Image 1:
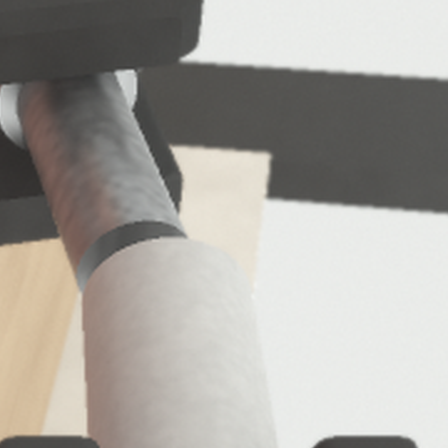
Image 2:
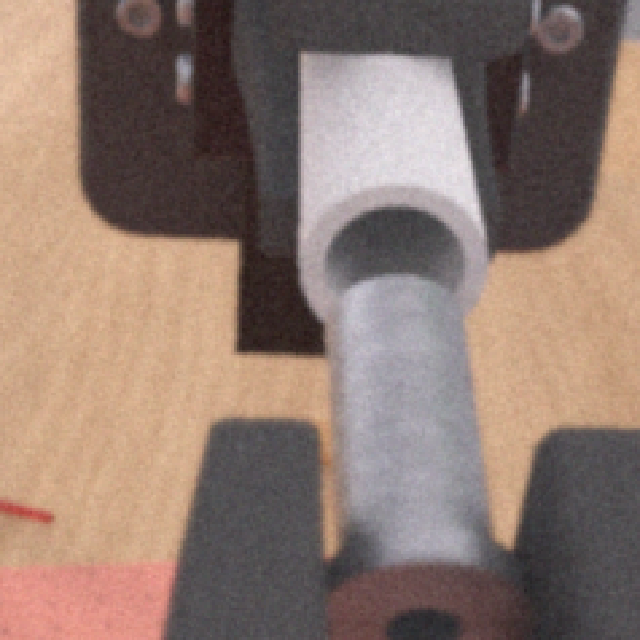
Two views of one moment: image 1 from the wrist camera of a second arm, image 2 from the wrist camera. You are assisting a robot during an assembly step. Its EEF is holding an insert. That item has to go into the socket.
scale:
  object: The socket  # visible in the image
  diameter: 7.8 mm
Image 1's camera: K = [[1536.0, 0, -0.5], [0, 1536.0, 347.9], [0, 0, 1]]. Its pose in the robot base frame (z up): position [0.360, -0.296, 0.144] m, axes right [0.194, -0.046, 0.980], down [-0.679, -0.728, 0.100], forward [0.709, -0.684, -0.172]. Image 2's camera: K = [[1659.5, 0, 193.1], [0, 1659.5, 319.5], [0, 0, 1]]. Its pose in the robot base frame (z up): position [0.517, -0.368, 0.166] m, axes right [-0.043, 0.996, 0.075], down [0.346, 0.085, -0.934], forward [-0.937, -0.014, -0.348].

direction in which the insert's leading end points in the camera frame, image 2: [0.02, -0.68, 0.73]
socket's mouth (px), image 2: (394, 268)
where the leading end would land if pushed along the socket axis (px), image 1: (138, 303)
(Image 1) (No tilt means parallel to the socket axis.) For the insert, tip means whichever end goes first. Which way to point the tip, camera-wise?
Toward the camera.
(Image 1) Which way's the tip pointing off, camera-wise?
Away from the camera.
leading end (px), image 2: (395, 327)
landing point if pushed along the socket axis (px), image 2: (392, 295)
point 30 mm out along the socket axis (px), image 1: (137, 38)
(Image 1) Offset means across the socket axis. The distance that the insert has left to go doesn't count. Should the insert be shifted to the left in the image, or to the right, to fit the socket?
It should be shifted to the right.
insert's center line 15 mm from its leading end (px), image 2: (415, 544)
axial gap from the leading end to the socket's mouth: 3.4 mm
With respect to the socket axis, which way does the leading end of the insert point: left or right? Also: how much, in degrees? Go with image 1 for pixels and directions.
12 deg right
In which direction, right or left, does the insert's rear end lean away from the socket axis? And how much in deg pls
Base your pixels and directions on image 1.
12 deg left
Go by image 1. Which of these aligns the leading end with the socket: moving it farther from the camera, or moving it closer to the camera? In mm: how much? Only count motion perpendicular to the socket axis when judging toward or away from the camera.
0.3 mm farther
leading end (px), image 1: (134, 267)
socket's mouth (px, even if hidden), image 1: (166, 303)
